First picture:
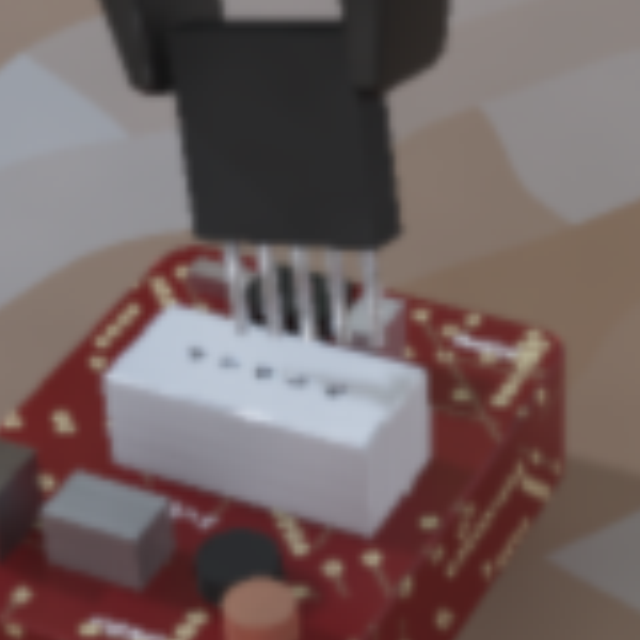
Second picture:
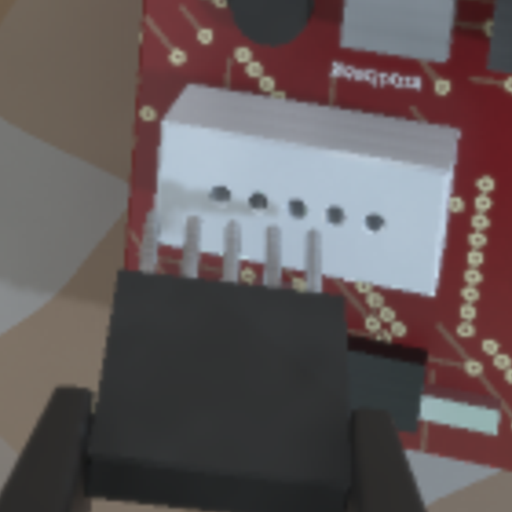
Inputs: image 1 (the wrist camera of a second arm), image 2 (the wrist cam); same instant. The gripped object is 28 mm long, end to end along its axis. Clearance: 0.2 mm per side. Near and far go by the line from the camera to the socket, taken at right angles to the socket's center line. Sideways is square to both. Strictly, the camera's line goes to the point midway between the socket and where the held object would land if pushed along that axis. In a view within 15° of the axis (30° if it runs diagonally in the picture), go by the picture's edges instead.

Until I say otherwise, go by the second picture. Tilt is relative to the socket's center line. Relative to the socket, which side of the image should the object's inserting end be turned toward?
Right
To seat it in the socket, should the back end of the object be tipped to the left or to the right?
left
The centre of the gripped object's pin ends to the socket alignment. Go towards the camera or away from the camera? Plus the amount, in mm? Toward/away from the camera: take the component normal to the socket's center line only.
towards, 1.8 mm
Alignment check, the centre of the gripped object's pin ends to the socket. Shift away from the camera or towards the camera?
towards
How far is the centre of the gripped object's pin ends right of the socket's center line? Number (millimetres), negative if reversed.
-4.3
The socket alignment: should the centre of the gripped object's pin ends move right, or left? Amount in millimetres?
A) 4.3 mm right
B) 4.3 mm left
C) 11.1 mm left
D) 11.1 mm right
A
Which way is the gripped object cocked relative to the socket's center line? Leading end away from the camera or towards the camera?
towards
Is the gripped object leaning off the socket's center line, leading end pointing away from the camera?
no
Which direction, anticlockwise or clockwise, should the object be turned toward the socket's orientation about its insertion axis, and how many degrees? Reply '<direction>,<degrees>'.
anticlockwise,3
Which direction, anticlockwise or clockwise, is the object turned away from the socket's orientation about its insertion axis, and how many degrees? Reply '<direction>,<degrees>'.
clockwise,3
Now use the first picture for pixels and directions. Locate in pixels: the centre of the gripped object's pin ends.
[309, 339]
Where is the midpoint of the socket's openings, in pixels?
[263, 370]
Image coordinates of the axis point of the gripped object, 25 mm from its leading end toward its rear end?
[274, 59]
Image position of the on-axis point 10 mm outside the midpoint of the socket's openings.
[255, 278]
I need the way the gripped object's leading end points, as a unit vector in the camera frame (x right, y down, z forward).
[0.12, 0.95, 0.29]
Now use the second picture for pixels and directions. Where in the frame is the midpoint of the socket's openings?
[296, 209]
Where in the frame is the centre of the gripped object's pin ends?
[233, 225]
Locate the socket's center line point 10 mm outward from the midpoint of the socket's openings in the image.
[274, 260]
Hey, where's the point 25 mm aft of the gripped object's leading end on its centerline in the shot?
[218, 457]
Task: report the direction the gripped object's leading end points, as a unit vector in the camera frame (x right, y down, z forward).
[0.05, -0.46, 0.89]
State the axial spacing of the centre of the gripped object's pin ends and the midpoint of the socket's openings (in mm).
4.5 mm
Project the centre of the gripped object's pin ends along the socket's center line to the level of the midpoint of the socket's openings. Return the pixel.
[245, 204]
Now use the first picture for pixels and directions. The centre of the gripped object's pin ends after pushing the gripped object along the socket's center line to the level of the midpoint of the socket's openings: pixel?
[312, 380]
